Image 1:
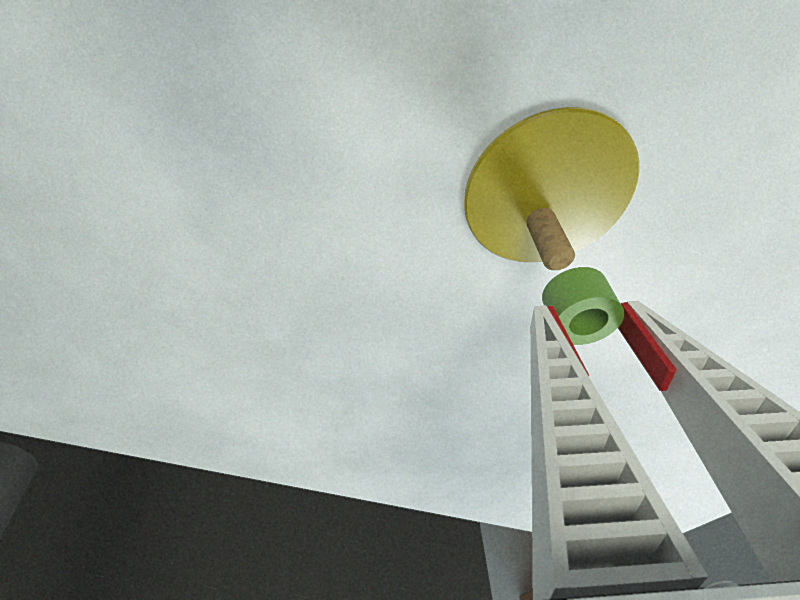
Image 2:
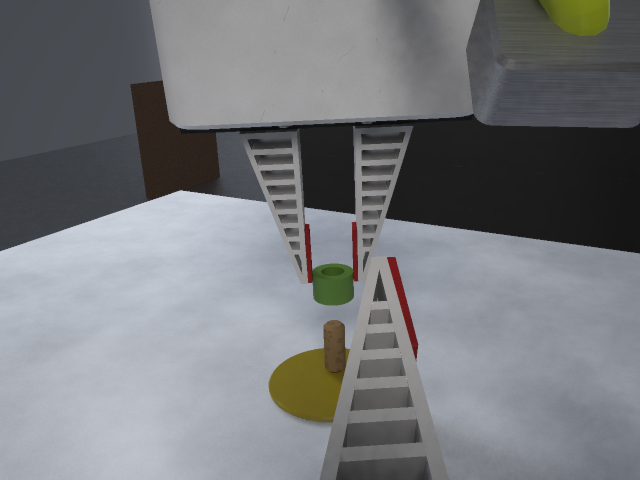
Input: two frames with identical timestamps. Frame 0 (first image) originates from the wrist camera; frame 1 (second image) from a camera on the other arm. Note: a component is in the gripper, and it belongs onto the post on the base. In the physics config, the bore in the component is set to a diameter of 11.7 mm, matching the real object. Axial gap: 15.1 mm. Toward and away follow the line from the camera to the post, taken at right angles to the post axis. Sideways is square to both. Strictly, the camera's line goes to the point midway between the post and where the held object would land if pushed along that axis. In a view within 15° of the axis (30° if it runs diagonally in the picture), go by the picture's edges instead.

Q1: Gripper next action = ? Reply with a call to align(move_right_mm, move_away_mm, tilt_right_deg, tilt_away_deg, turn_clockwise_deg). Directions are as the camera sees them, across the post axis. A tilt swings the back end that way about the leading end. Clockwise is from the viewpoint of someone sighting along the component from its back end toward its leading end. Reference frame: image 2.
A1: align(-0.3, 0.0, 0, 0, 0)
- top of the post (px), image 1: [560, 261]
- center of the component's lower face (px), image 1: [573, 290]
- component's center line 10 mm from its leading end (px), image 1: [584, 312]
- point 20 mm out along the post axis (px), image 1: [579, 301]
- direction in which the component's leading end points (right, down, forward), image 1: [-0.05, -0.68, 0.73]
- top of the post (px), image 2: [333, 323]
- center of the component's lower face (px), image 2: [333, 296]
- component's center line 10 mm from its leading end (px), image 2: [333, 278]
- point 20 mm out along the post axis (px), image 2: [332, 288]
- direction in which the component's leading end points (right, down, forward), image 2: [0.04, 0.94, 0.34]
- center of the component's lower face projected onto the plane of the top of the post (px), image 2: [334, 323]
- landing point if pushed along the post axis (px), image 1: [559, 261]
